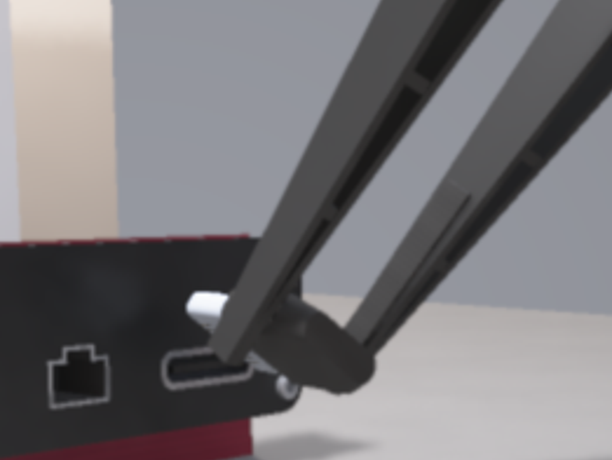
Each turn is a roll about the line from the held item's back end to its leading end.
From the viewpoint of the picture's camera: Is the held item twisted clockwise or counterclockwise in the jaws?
Clockwise

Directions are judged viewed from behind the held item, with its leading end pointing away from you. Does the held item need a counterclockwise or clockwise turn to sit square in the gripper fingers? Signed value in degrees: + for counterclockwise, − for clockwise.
+19.3

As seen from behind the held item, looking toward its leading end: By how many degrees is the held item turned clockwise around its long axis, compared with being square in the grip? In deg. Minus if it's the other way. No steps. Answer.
+19.3

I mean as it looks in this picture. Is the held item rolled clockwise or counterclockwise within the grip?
Clockwise
